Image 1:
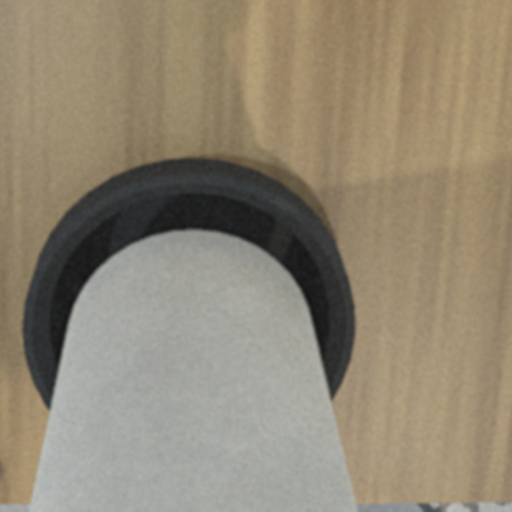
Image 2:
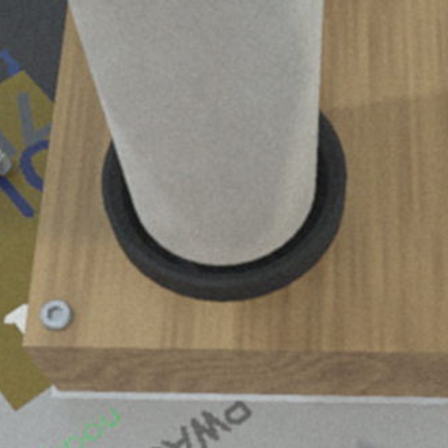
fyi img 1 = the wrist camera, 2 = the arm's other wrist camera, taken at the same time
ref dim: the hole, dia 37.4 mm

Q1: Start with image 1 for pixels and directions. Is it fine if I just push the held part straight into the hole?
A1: Yes. It's lined up and straight, so guide it straight in.
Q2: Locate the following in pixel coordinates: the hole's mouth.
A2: [191, 331]
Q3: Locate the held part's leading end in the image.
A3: [191, 344]
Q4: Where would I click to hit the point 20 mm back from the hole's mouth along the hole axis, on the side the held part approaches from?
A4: [191, 411]
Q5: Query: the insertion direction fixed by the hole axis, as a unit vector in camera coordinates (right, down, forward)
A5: [-0.08, -0.26, 0.96]
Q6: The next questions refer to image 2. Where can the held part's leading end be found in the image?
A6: [223, 182]
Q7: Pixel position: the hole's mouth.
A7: [223, 174]
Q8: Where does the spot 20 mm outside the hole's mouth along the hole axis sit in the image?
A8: [214, 108]
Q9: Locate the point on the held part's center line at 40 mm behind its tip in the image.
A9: [203, 32]
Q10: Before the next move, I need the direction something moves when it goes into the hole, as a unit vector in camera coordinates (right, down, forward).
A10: [0.02, 0.38, 0.93]
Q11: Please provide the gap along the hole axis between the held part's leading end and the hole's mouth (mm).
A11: 0.2 mm
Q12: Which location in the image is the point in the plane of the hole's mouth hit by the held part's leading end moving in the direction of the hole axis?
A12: [223, 182]
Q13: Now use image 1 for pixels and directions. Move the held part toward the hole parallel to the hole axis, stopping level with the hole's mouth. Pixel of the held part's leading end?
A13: [191, 343]
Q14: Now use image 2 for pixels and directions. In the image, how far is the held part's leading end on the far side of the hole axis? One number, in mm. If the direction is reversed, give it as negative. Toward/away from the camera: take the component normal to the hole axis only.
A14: -1.7
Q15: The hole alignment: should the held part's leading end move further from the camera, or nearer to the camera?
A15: Further
